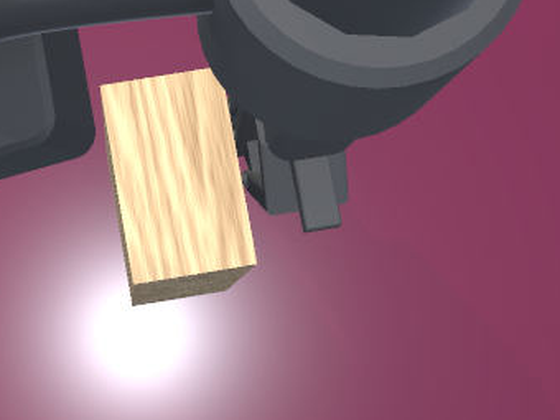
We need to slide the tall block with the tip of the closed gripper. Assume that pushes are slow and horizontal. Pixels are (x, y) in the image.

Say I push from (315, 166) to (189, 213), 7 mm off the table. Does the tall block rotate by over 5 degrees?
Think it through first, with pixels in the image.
In the image, it goes mostly left.
The center of mass is at (170, 201). Projected to the push's height, it's at (166, 219).
The push's line passes through the center of mass.
Pushing left, through the center of mass, slides it with almost no turn.
Answer: No.
